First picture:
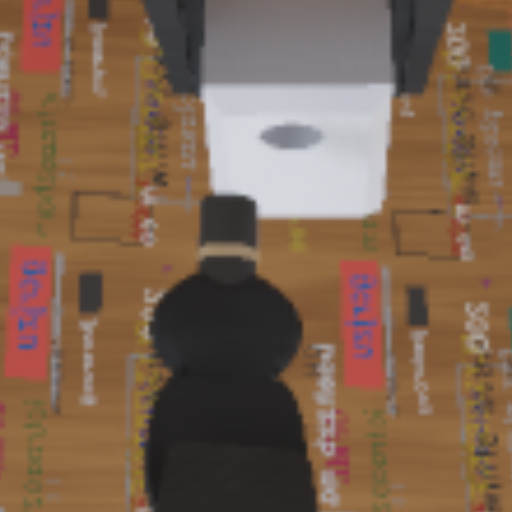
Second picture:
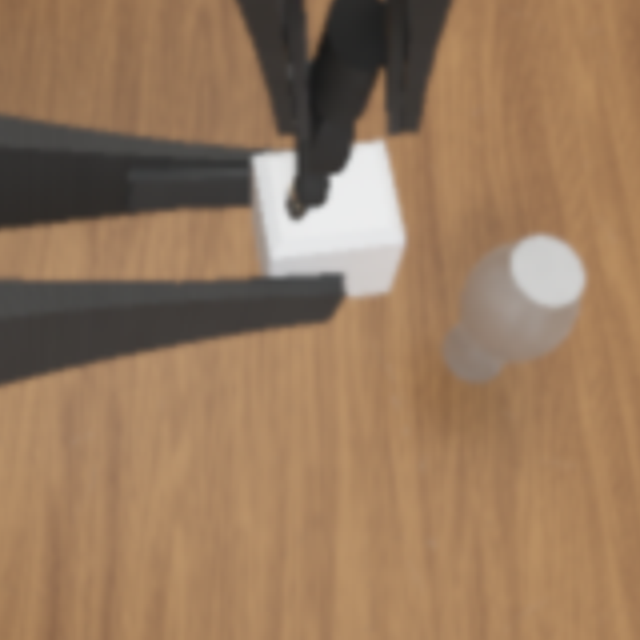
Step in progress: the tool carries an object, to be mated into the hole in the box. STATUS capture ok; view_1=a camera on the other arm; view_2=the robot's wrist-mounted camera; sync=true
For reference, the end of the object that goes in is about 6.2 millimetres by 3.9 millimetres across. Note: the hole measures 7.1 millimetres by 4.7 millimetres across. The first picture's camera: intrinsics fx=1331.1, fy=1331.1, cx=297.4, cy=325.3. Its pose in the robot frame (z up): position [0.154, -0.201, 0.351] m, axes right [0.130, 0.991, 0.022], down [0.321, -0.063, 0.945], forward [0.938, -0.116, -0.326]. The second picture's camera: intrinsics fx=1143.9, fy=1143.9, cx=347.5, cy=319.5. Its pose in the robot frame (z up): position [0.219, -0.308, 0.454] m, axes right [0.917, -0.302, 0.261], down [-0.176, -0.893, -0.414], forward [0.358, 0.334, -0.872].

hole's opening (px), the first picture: (292, 138)
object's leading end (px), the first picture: (228, 201)
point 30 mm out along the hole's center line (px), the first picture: (291, 376)
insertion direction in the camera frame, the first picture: [0.00, -0.87, 0.48]
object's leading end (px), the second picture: (295, 207)
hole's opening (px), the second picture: (298, 199)
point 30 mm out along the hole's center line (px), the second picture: (310, 107)
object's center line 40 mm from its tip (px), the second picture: (345, 67)
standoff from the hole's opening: 10 mm
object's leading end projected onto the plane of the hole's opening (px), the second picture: (292, 234)
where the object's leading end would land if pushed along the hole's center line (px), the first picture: (231, 125)
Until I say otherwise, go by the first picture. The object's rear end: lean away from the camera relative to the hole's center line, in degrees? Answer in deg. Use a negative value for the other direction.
7
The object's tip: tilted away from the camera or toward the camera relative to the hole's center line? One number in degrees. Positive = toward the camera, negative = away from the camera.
7
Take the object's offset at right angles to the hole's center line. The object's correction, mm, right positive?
7 mm
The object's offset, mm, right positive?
-7 mm
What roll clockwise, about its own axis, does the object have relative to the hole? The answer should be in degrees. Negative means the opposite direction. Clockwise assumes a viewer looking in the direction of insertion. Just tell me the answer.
9
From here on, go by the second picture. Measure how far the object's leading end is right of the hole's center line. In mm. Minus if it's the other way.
0
